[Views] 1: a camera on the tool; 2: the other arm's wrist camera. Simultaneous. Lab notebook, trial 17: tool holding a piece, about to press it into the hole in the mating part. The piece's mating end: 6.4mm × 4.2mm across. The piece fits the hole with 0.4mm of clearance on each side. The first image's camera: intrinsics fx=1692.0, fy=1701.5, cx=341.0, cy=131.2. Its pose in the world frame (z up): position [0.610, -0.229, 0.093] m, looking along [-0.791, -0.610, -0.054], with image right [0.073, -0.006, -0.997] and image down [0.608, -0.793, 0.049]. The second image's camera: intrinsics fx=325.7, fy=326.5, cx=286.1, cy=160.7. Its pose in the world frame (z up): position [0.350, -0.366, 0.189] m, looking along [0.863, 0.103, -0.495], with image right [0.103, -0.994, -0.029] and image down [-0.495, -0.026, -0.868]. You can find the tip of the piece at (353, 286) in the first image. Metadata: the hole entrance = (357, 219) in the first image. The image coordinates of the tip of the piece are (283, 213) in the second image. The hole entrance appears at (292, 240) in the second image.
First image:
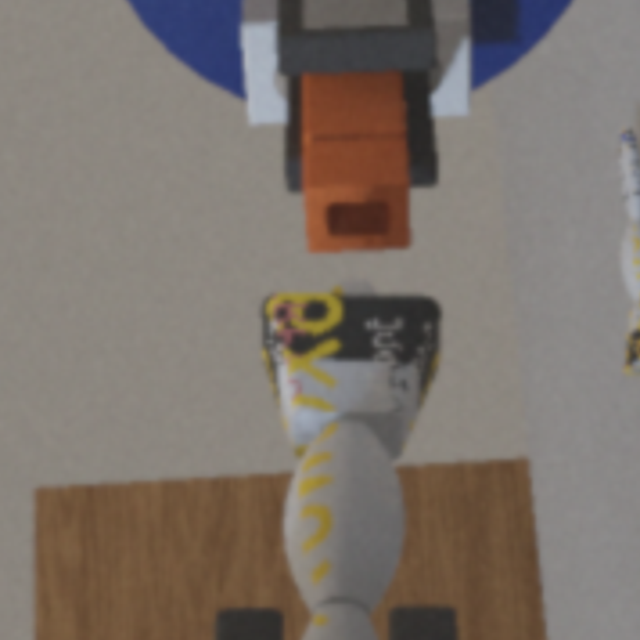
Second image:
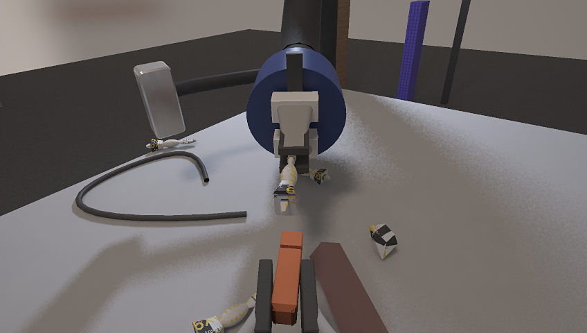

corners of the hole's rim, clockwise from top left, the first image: (324, 203), (389, 200), (390, 234), (326, 237)
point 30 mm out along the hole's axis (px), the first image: (364, 416)
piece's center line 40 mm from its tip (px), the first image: (341, 612)
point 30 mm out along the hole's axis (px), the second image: (297, 199)
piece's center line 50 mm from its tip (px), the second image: (291, 157)
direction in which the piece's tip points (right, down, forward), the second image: [-0.10, 0.58, -0.81]
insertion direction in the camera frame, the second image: [-0.10, 0.54, -0.83]
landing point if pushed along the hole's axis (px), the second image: (279, 238)
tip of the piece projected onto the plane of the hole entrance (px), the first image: (349, 177)
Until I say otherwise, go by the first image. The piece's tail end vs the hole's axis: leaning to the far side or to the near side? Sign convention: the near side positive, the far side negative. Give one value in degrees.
0
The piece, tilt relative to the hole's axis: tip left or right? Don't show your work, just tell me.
right
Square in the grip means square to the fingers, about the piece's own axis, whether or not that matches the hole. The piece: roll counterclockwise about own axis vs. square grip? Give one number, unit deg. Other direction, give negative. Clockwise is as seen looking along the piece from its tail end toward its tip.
0
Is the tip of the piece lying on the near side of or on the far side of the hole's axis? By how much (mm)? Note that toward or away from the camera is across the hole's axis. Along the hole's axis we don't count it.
near side, 6 mm
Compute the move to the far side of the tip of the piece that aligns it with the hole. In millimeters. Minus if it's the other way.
6
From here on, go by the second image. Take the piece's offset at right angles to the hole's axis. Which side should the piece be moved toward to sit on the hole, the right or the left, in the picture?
right
